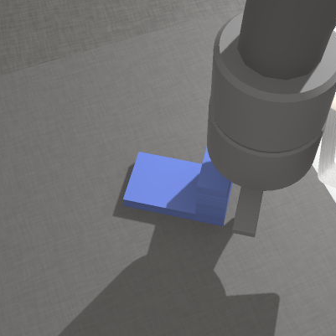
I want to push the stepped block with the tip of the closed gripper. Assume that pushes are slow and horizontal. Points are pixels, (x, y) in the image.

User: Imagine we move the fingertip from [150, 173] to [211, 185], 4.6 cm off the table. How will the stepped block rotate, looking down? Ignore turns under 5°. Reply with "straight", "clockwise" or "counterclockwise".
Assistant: counterclockwise
